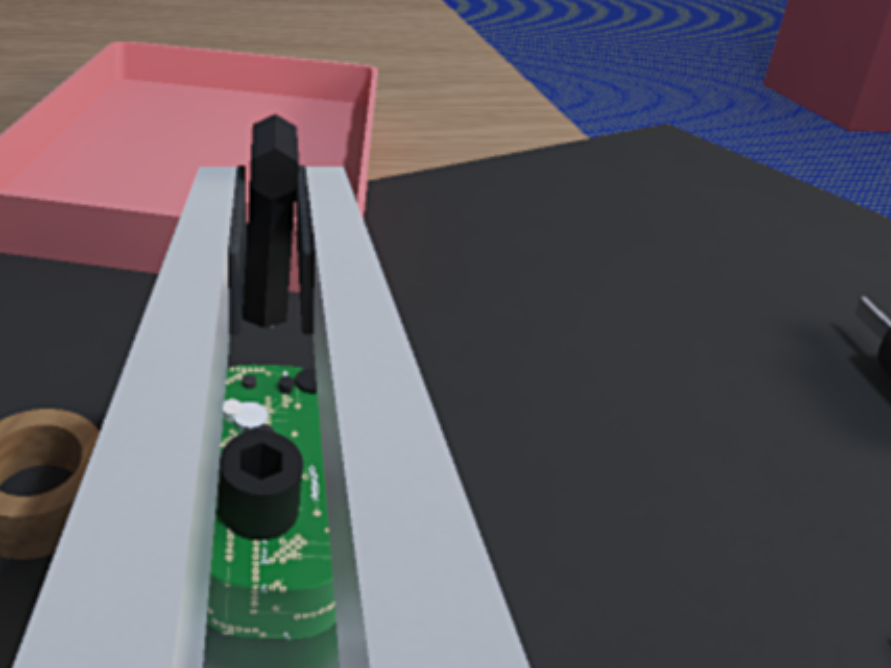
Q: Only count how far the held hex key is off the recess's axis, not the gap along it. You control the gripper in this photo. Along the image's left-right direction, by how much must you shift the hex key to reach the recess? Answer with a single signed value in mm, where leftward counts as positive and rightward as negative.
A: -1.2 mm
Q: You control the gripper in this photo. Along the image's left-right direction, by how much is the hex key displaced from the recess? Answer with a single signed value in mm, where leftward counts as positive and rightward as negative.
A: +1.2 mm
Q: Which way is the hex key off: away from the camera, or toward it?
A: toward
